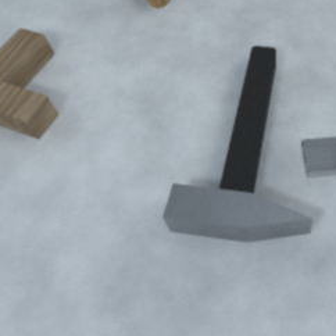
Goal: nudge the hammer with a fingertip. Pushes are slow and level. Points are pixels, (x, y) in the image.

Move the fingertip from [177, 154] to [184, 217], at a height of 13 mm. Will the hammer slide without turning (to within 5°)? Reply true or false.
false

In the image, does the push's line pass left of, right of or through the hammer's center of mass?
Left of it

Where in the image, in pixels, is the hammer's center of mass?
[228, 204]

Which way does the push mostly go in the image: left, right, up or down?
down
